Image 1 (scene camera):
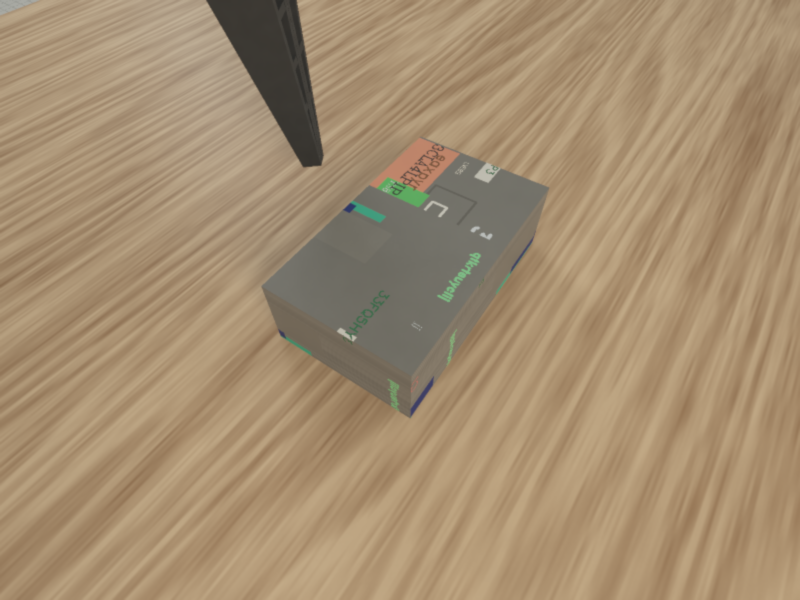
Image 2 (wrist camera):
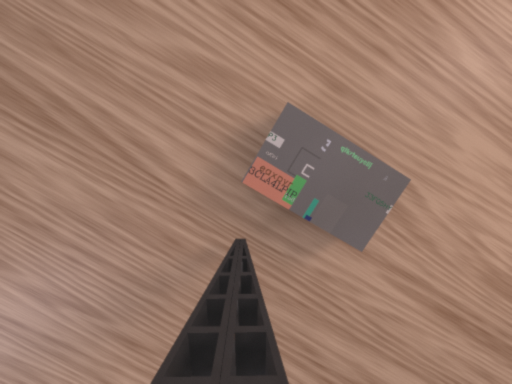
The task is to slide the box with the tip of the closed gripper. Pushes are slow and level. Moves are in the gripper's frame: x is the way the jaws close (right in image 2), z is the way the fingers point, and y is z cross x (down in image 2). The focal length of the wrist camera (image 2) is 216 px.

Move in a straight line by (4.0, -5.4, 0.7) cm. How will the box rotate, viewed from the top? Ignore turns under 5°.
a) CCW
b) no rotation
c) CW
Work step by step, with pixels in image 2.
The push goes from (240, 243) to (295, 170).
In image 2, it goes mostly up.
The center of mass is at (319, 178).
The push's line passes left of the center of mass.
Pushing up, left of the center of mass, turns it clockwise.
Answer: c
